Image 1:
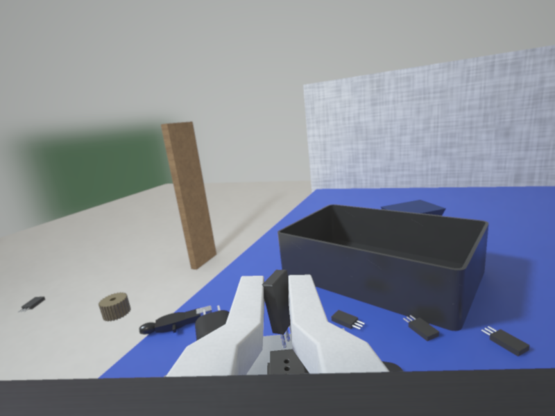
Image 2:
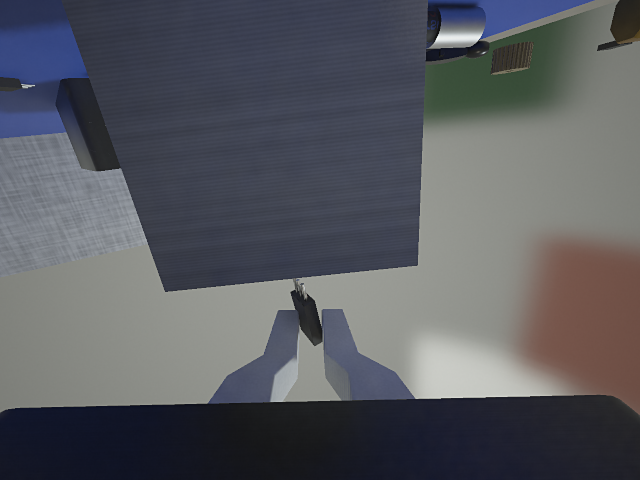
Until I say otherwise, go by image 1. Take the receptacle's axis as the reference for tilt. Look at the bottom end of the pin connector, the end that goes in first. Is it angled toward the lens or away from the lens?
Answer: toward

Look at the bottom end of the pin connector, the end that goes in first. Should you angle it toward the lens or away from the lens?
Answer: away

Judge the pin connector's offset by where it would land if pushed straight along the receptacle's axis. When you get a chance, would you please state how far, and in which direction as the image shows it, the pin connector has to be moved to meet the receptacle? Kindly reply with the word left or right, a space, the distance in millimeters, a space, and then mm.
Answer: left 1.9 mm

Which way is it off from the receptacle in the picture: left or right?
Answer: Right

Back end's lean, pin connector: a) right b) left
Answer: b

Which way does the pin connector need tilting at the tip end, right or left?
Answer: Left

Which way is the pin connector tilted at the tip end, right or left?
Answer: Right

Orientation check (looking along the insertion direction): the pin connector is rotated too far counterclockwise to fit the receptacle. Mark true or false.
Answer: False

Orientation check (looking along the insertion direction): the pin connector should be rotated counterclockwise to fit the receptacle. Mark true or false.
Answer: True

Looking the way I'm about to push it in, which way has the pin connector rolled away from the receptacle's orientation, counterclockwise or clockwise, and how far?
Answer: Clockwise, 27°.

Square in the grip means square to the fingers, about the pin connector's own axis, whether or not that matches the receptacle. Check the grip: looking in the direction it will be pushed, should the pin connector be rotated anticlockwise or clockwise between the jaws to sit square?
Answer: It should be rotated anticlockwise between the jaws.

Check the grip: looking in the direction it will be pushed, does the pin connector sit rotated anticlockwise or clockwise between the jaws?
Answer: It sits rotated clockwise between the jaws.

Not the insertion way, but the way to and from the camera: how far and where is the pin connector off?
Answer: 3.2 mm too far from the camera
